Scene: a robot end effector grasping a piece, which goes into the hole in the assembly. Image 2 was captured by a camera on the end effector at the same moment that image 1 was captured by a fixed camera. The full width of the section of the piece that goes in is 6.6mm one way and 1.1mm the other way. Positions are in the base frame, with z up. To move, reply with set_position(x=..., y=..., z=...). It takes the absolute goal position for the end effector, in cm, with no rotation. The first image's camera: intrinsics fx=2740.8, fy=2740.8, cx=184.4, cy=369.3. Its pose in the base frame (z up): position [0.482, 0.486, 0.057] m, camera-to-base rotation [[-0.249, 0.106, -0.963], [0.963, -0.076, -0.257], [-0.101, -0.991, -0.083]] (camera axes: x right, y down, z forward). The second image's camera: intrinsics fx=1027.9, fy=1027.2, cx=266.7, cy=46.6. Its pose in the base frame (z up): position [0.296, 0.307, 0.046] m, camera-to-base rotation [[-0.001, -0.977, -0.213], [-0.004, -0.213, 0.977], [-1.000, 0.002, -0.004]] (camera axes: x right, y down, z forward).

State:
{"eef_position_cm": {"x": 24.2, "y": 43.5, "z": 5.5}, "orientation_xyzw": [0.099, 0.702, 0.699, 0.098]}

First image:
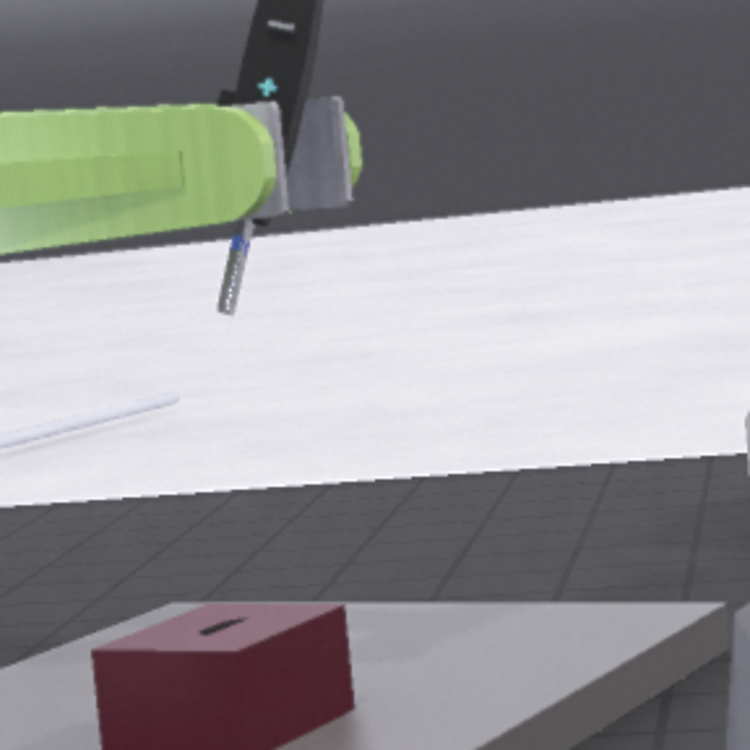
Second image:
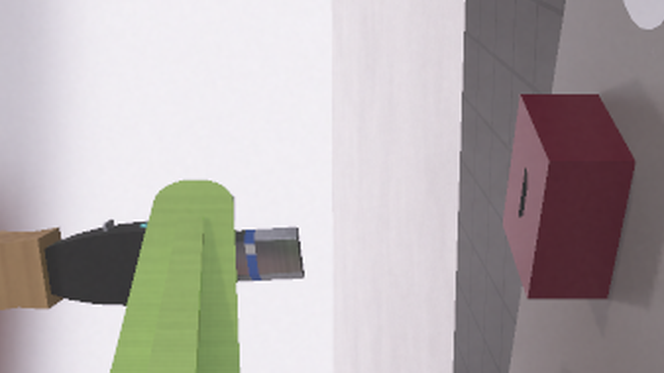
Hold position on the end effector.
set_position(x=24.2, y=43.5, z=5.5)
